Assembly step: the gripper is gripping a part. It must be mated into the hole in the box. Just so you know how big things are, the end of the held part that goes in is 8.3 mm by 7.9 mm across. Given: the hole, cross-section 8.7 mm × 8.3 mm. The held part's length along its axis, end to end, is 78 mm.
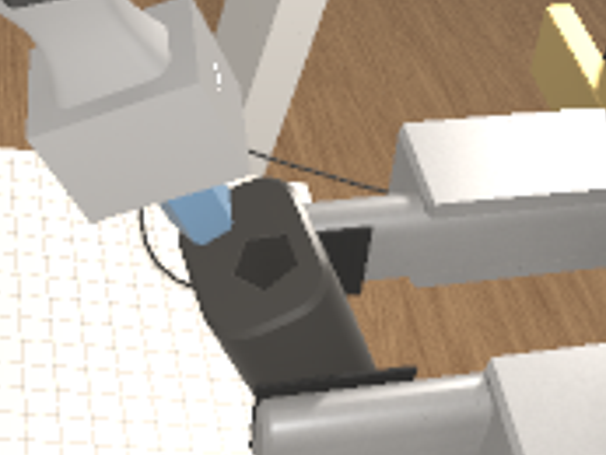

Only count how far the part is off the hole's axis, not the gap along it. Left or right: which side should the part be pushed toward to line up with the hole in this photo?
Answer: right
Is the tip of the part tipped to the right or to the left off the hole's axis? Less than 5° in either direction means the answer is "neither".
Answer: neither
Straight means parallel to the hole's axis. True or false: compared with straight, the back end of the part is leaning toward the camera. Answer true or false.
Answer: false
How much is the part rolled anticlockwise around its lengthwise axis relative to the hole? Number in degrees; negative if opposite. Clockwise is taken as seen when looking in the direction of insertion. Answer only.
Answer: -12
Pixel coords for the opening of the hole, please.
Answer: (265, 260)
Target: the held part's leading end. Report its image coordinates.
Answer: (208, 222)
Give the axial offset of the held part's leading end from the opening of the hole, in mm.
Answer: 12
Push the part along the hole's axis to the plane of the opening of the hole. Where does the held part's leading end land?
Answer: (239, 273)
